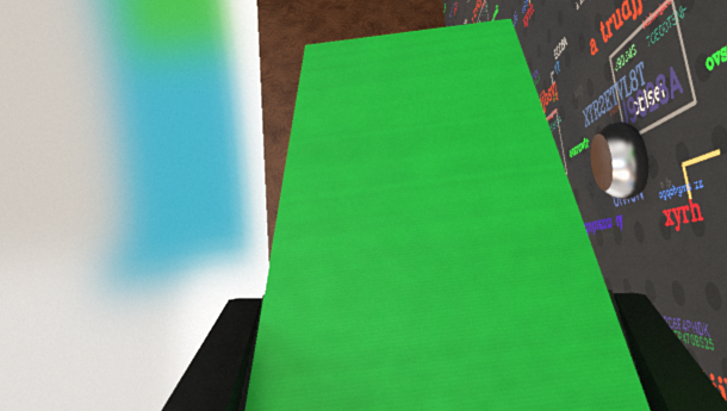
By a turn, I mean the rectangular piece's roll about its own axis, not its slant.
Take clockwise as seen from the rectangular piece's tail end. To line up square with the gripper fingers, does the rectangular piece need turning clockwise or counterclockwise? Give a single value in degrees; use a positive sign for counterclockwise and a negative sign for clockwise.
-8
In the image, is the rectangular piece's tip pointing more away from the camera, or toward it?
away
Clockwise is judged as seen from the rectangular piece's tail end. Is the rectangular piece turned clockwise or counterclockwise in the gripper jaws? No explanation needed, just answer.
counterclockwise
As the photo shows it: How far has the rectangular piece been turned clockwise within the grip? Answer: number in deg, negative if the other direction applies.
-8
